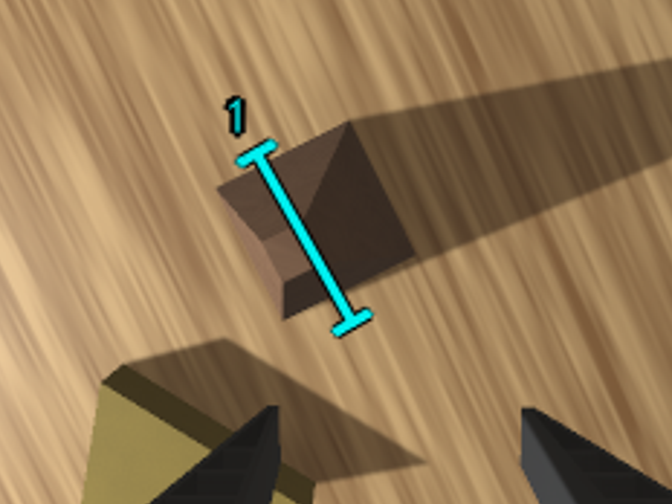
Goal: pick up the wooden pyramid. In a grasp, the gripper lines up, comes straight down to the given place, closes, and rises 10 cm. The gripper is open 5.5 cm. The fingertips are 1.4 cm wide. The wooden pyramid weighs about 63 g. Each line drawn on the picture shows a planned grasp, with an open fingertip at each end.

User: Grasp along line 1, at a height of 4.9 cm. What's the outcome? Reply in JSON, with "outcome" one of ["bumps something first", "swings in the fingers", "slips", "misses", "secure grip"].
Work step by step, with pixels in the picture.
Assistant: Open fingertips: (256, 153) and (352, 322)
Way in: clear.
The fingers overlap it by 4.1 cm from their tips.
Width at the pads: 2.9 cm
Once gripped, the pads press on it about 15° from head-on.
Weight: about 63 g
Center of mass: (310, 228), 0.1 cm horizontally from the middle of where it's gripped
The pads can hold that.
Answer: {"outcome": "secure grip"}
